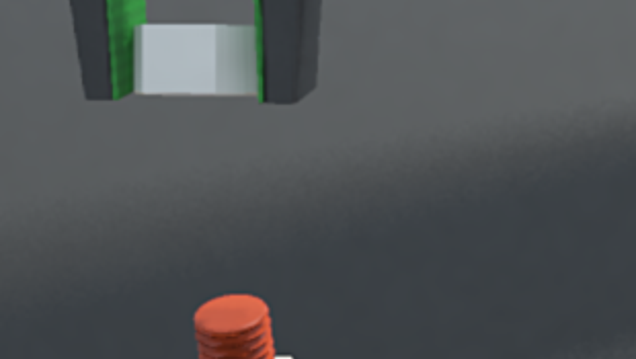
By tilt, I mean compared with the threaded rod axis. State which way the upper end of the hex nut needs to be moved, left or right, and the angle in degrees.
Left, 8.7 degrees

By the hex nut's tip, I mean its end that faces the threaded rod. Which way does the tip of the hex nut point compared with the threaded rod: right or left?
Left

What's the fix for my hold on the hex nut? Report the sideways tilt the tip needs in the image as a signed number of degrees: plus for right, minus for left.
8.7°

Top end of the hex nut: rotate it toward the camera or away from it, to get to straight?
Toward

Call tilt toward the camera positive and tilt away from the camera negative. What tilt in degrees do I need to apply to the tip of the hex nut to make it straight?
-19.1°

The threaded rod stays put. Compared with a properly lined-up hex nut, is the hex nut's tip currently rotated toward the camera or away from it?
The tip is rotated 19.1° toward the camera.

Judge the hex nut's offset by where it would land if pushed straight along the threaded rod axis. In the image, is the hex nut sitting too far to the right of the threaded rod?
Yes

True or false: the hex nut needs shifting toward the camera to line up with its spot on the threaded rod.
True
